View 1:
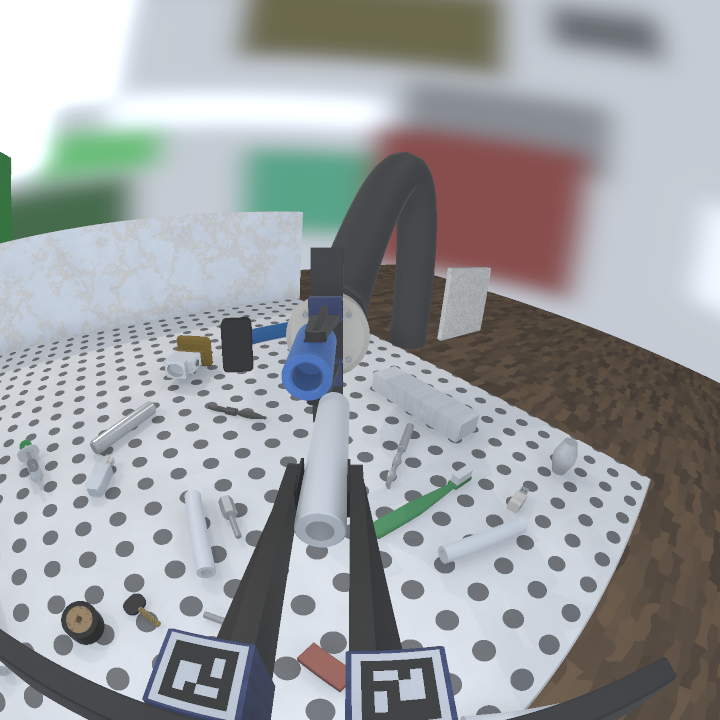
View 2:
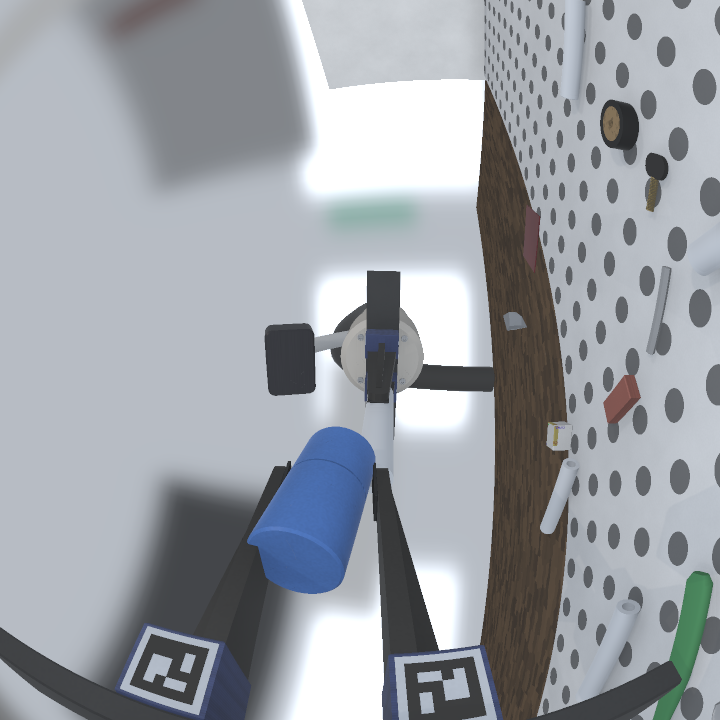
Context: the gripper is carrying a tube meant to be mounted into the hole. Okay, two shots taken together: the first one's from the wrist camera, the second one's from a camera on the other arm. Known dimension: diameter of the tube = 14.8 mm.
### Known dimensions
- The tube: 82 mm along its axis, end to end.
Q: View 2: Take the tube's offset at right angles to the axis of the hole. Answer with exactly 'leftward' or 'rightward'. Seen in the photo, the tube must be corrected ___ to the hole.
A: leftward
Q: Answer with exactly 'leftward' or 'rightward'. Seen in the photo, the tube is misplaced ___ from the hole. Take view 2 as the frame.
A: rightward
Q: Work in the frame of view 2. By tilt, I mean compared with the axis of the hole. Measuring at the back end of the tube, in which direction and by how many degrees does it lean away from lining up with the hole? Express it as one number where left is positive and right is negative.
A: +6°
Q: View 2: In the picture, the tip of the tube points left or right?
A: right
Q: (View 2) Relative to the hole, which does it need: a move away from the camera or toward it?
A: toward
